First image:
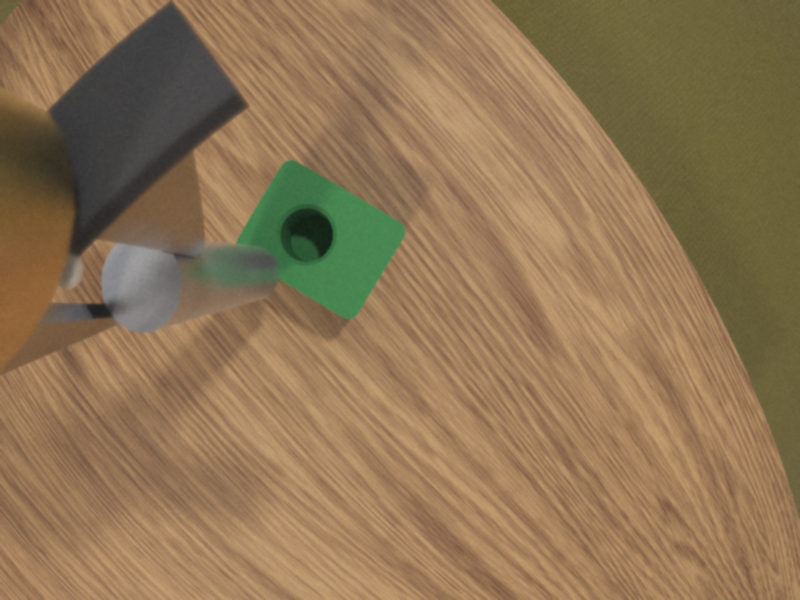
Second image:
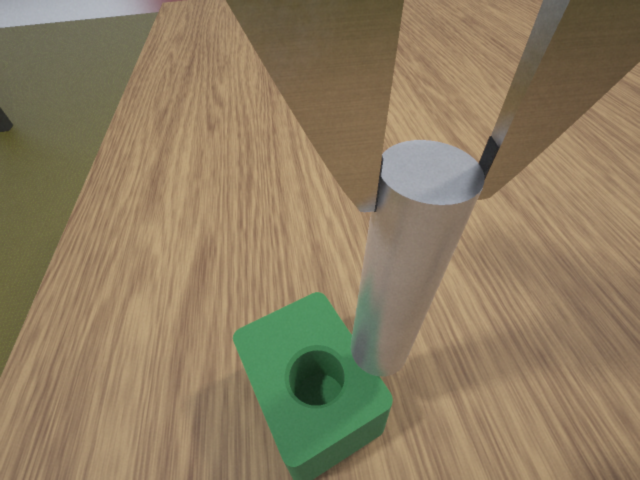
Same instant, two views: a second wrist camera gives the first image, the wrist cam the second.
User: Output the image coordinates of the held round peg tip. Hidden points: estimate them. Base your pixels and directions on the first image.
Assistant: (252, 273)
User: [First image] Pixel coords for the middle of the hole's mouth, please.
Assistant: (305, 234)
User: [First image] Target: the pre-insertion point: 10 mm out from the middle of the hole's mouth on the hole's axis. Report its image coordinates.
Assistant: (303, 233)
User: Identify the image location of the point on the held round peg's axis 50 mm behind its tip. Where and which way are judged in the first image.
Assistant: (213, 276)
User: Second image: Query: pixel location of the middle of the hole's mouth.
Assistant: (316, 374)
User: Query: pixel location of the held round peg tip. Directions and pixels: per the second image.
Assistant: (378, 348)
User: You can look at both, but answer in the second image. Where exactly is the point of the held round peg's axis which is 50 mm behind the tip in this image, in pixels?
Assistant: (396, 288)
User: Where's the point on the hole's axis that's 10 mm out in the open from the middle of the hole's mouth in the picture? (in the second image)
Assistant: (315, 366)
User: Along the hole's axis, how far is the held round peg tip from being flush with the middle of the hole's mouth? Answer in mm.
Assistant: 18 mm
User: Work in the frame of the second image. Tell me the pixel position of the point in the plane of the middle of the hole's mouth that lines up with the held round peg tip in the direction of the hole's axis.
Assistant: (376, 364)
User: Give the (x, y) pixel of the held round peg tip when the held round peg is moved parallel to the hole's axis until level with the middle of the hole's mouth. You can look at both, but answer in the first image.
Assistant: (261, 272)
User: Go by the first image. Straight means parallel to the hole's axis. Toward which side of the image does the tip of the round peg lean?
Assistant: Right
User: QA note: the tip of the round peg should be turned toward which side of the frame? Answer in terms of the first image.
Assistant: Left
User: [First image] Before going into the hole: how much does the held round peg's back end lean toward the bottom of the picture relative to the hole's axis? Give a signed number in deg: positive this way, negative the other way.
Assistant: 1
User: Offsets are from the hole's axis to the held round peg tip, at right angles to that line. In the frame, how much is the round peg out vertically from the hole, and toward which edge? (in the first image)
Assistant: 19 mm, toward the bottom edge
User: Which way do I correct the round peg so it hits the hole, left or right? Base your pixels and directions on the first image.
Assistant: right
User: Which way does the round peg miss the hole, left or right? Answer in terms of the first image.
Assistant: left
